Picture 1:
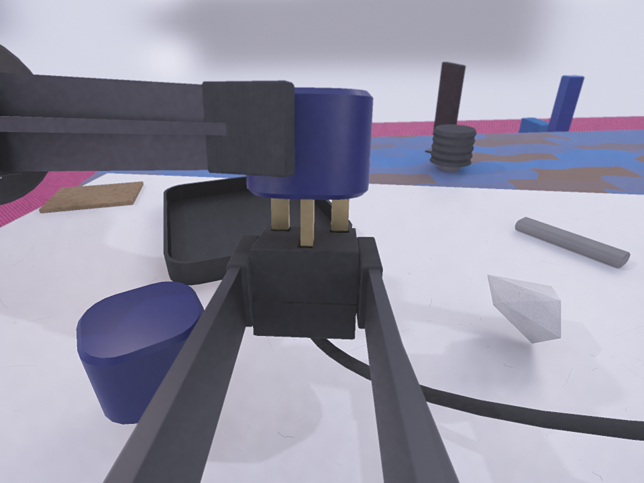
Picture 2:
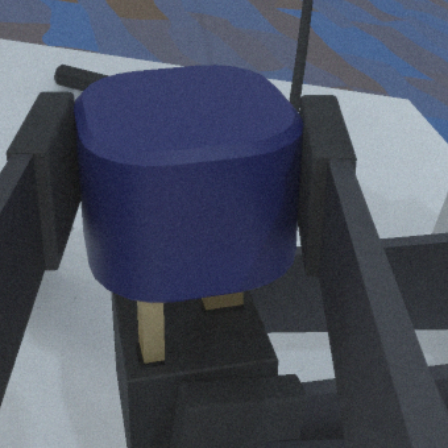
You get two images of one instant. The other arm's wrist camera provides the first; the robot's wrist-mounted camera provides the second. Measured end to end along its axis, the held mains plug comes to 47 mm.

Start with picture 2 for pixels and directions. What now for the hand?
It's lined up and straight, so push it straight in.
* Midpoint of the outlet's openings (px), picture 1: (307, 237)
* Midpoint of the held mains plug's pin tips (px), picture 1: (308, 236)
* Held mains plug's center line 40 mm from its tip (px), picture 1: (309, 116)
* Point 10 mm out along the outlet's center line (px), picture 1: (307, 209)
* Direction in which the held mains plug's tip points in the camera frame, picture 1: [-0.02, 0.95, 0.30]
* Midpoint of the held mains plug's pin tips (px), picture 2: (187, 308)
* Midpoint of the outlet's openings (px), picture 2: (187, 309)
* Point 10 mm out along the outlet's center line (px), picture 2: (186, 271)
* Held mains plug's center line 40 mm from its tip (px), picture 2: (185, 138)
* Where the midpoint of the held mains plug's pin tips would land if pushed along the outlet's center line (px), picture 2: (187, 308)
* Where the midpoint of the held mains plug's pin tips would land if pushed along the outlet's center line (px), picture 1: (308, 237)
